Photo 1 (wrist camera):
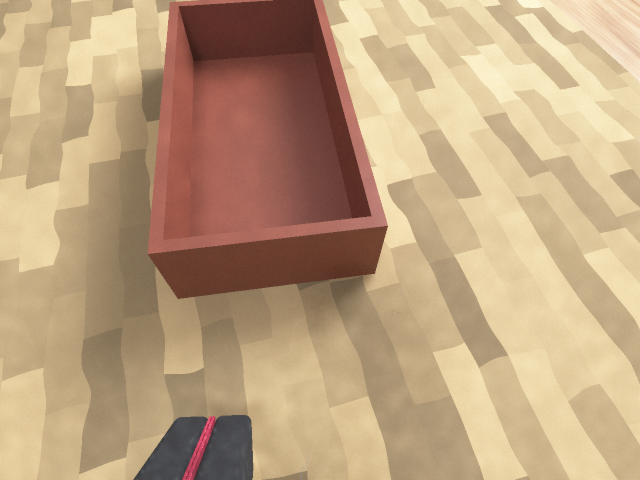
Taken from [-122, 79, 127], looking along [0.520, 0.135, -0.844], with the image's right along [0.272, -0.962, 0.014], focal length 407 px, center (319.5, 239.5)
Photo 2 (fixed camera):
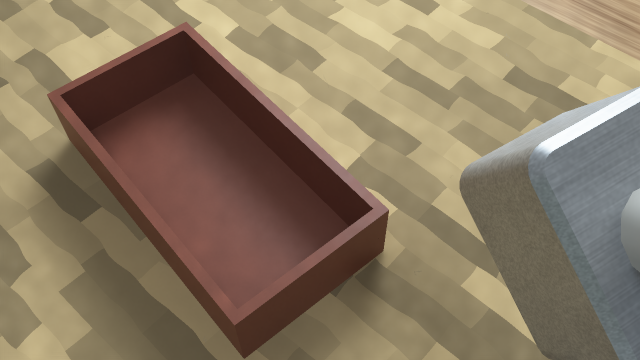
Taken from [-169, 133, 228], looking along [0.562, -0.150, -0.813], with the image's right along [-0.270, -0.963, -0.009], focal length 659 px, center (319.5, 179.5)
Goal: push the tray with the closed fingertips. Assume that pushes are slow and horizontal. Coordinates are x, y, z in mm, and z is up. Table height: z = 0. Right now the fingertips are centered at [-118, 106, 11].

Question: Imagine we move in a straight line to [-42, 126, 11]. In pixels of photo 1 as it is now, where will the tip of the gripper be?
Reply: [248, 203]

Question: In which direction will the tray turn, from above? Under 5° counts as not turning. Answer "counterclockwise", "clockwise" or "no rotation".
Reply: no rotation

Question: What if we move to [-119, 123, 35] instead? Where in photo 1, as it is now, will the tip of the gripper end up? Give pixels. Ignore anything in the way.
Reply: [112, 412]

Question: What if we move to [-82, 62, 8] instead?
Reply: [406, 360]
